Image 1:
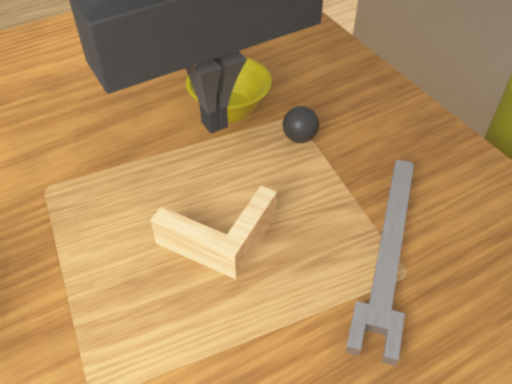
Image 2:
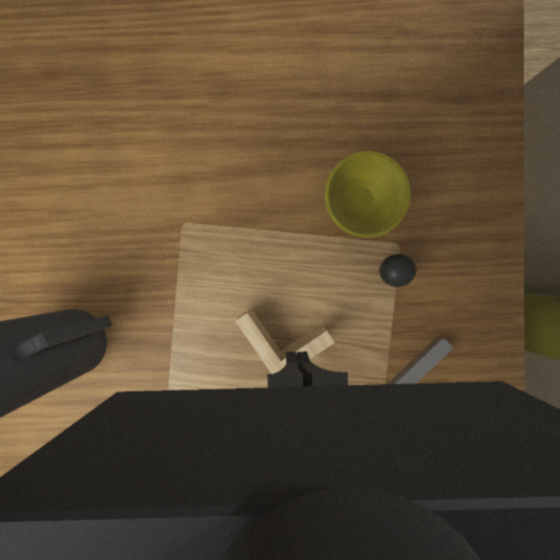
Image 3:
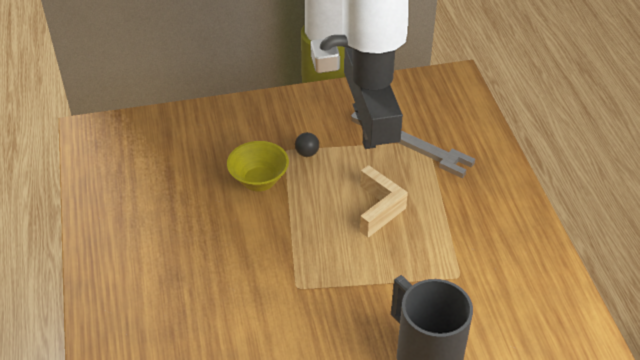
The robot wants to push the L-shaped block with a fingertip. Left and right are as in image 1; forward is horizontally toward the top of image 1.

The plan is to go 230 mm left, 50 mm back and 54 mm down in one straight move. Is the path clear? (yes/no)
yes
